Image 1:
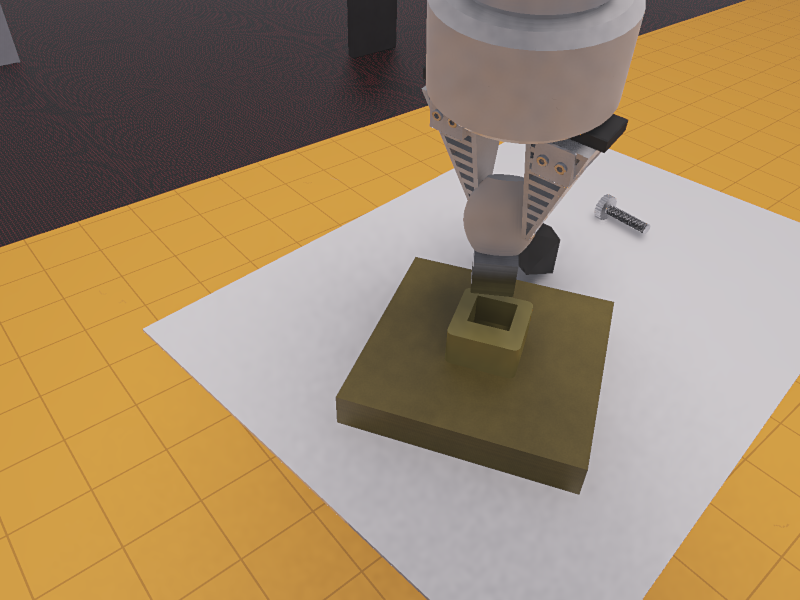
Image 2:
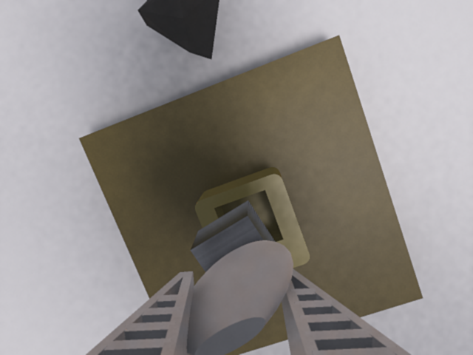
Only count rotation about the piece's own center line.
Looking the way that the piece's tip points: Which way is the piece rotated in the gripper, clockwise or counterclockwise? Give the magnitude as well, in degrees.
counterclockwise, 30.4°
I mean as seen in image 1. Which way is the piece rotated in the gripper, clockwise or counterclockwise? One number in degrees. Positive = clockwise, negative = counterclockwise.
-30.4
